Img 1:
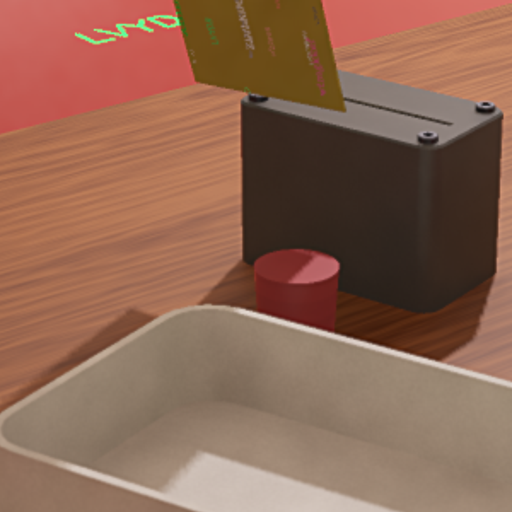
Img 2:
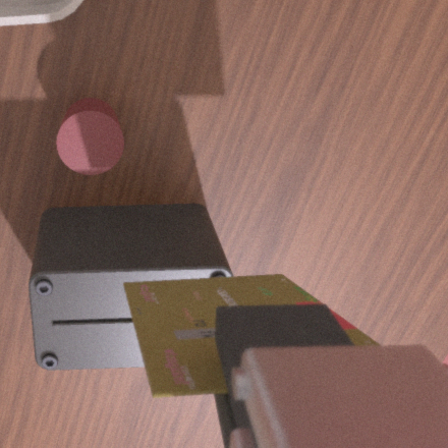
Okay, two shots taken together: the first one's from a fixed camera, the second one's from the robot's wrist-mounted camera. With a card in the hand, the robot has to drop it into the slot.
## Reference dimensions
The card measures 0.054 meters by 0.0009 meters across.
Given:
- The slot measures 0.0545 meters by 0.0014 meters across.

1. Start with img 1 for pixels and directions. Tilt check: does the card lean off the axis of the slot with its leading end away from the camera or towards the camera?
away
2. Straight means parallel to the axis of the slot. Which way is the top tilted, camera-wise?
Toward the camera.
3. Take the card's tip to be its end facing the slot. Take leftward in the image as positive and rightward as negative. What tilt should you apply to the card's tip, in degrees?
11°
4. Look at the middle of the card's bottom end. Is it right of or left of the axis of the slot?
left
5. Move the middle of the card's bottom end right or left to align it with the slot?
right
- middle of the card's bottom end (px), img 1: (269,96)
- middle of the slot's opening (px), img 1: (372,105)
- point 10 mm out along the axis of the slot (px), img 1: (372,73)
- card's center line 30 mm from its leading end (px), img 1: (247,9)
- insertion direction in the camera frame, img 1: [-0.02, 0.89, 0.46]
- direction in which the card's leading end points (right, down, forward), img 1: [0.18, 0.74, 0.65]
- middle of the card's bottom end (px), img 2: (202,279)
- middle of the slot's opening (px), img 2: (130,320)
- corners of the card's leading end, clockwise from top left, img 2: (127,281), (277,273), (277,276), (127,284)
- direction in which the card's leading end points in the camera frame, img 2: [-0.06, -0.13, 0.99]
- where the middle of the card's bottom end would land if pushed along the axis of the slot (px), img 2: (201,275)
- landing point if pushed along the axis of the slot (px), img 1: (269,105)
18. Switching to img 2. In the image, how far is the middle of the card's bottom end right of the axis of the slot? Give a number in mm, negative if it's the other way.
27.3
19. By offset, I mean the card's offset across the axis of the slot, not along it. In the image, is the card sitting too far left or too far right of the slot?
Right
